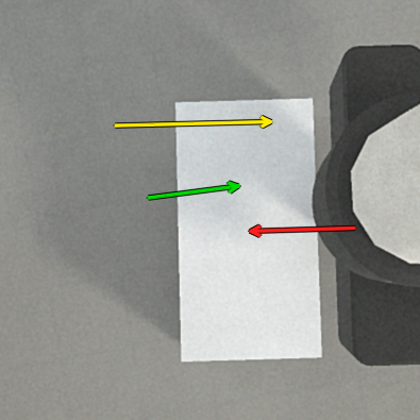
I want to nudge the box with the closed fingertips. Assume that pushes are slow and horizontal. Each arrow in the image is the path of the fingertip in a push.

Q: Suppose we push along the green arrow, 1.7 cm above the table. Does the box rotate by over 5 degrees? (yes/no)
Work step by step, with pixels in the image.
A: The push goes from (148, 197) to (238, 186).
In the image, it goes mostly right.
The center of mass is at (248, 230).
The push's line passes above the center of mass.
Pushing right, above the center of mass, turns it clockwise.
Answer: yes
